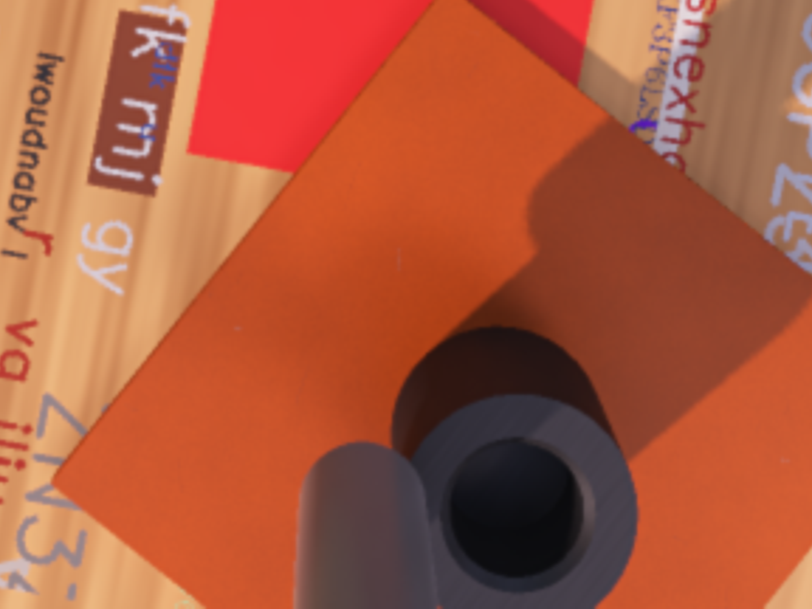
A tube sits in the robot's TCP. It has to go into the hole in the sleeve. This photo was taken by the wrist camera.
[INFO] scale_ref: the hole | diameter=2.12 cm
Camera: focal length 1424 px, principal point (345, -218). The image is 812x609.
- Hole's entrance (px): (517, 515)
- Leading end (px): (361, 505)
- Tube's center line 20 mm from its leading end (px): (364, 576)
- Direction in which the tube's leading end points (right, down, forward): [-0.01, 0.00, 1.00]
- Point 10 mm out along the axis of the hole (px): (526, 549)
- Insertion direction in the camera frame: [-0.01, 0.00, 1.00]
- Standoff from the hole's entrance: 1.5 mm
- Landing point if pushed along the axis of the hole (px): (361, 500)

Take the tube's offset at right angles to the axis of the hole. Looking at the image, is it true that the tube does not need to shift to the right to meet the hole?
No

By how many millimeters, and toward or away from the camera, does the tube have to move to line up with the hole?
5.8 mm away from the camera.

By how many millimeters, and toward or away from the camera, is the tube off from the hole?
5.8 mm toward the camera.

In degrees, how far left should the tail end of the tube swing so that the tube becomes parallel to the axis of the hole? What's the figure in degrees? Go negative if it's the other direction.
0.0

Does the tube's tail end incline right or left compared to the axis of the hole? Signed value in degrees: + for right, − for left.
0.0
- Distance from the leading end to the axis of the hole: 24.4 mm
